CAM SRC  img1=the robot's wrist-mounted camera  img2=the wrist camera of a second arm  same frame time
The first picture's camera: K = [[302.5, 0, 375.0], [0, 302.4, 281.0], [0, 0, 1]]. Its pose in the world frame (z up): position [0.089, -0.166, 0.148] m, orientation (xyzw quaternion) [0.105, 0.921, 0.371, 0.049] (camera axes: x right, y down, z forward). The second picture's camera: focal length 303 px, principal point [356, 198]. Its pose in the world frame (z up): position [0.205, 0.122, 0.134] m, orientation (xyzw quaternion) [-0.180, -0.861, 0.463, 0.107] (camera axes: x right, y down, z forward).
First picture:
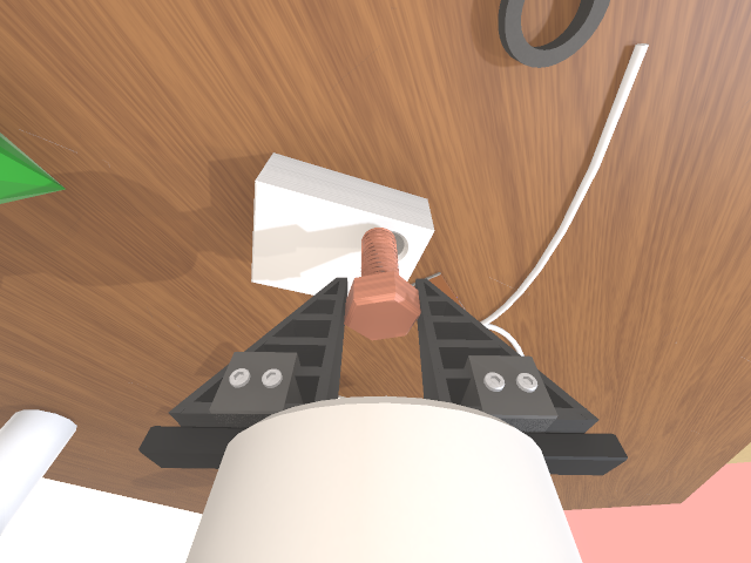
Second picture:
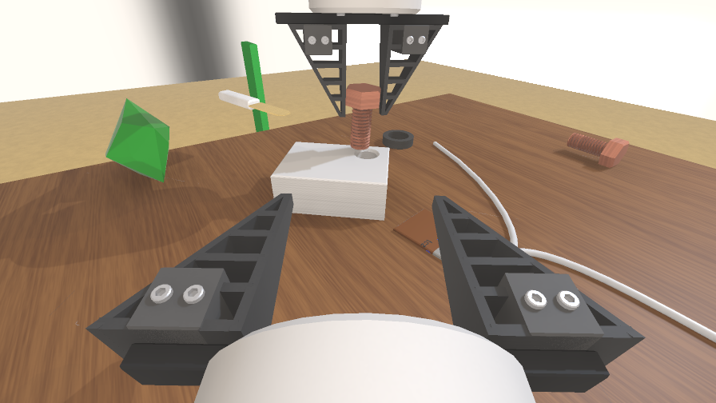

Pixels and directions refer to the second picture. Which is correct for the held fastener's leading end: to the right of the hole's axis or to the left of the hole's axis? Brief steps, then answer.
Tip at [359, 146], hole at [366, 153]
Gap along the axis ≈ 3.7 mm
Pushed straight in, it lands at [359, 150]
Its miss has a component of 7.2 px to the left
Scale that way ≈ 1.23 px/mm
Offset = 7.2 / 1.23 = 5.9 mm
Answer: Left
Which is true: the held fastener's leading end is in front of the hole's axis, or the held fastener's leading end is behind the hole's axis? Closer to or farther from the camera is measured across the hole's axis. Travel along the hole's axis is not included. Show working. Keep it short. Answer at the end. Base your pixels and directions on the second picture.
The second picture: tip at [359, 146], hole at [366, 153]
The first picture: tip at [378, 240], hole at [387, 247]
Let g be the gap along the axis, d the offset away from the second picture's camera, and s the offset to the right in the second picture
s ≈ -5.9 mm
In the second picture it looks 5.9 mm out along the axis: 0.91 g + 0.42 d + 0.01 s = 5.9
In the first picture it looks -3.6 mm out along the axis: 0.61 g - 0.76 d + 0.21 s = -3.6
Solving: g = 3.7 mm, d = 6.1 mm
Answer: Behind
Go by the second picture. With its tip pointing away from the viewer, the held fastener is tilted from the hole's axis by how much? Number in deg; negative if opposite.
2
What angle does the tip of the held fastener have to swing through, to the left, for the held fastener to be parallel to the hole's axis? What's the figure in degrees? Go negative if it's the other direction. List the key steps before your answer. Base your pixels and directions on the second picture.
Tip at [359, 146]
30 mm back along its center line: [362, 109]
If it were straight, that would be at [360, 109]
The difference has a component of 1.6 px to the right
At about 1.32 px/mm, that's 1.6 / 1.32 = 1.2 mm
Its rear end leans asin(1.2 / 30) = 2° that way, so its tip points to the left
Answer: -2
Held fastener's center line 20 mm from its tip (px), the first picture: [380, 270]
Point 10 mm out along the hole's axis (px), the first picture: [387, 261]
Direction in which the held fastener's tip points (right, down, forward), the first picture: [-0.02, -0.72, 0.69]
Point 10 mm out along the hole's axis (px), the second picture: [367, 141]
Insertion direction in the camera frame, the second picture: [-0.02, 0.84, 0.55]
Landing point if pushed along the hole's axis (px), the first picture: [378, 235]
